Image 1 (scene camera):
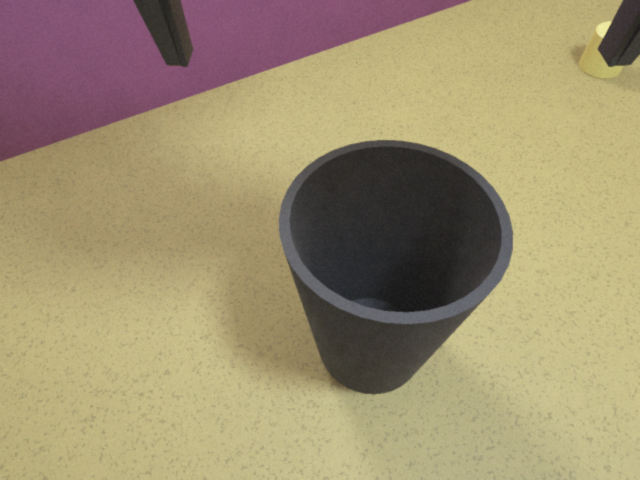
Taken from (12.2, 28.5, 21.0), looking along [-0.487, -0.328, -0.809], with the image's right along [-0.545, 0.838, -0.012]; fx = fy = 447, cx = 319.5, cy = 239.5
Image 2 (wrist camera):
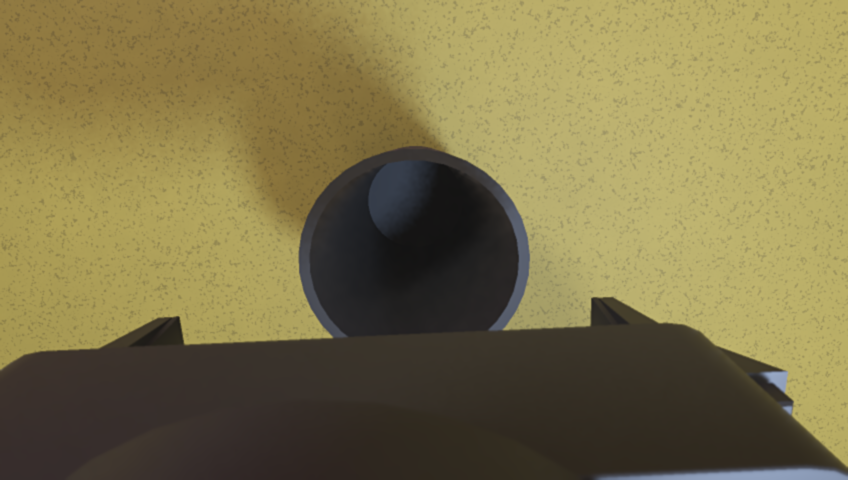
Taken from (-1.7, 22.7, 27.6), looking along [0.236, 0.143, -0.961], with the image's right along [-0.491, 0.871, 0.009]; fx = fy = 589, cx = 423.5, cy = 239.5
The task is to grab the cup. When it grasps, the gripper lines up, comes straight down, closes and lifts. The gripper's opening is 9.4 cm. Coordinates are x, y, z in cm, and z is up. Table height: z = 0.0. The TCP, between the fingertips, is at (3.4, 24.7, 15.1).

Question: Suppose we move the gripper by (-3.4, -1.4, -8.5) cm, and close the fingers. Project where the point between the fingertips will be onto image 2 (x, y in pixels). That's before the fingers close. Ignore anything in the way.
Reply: (408, 127)

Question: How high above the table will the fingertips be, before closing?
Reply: 6.6 cm

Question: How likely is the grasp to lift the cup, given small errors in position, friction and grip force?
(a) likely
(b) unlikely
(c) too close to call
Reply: b

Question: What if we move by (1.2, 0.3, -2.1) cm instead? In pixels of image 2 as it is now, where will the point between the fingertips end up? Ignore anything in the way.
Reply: (379, 328)

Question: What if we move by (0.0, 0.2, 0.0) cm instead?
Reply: (393, 324)

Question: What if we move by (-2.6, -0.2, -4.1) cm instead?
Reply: (432, 187)

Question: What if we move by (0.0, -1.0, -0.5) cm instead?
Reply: (349, 292)

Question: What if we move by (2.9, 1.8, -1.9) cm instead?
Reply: (396, 406)

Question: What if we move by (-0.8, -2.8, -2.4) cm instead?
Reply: (310, 207)

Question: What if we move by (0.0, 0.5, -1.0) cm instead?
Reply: (407, 313)

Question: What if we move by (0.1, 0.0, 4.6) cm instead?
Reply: (367, 448)
